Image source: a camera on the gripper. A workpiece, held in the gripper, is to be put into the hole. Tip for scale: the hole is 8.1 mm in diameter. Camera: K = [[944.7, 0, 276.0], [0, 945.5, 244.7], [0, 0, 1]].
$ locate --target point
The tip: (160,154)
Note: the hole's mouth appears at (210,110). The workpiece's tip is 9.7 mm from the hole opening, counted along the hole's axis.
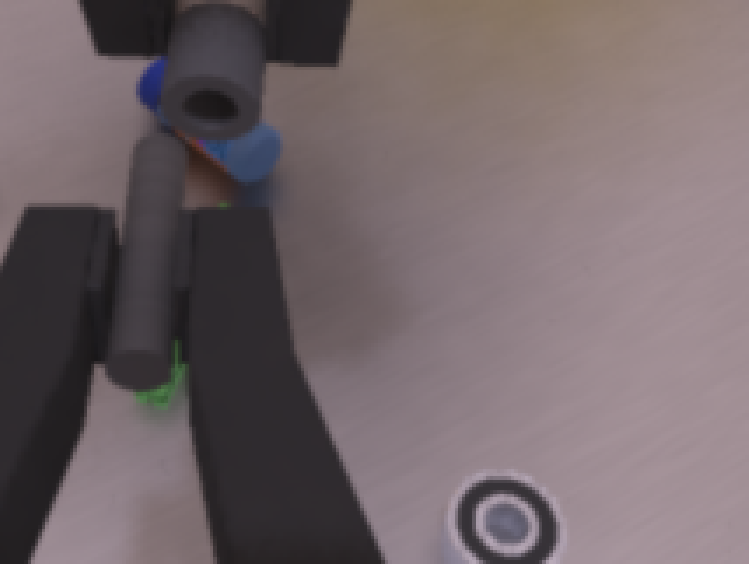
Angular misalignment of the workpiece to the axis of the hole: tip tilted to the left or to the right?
Left
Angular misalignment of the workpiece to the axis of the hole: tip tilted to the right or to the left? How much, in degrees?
3° left
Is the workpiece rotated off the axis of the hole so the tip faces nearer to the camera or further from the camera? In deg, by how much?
11° further
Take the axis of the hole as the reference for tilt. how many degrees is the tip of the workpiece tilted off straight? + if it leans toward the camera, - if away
-11°
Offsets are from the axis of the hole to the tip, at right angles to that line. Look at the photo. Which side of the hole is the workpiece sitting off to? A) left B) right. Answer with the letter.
A
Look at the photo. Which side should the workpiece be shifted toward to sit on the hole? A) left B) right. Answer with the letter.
B
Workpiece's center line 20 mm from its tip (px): (150,254)
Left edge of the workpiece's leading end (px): (132,151)
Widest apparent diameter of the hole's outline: 55 px
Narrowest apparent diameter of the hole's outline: 37 px
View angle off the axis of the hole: 48°
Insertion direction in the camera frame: [0.05, -0.82, 0.56]
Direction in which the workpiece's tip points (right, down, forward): [-0.03, -0.71, 0.71]
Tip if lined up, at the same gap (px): (204,160)
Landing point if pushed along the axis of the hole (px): (168,104)
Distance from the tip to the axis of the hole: 6 mm
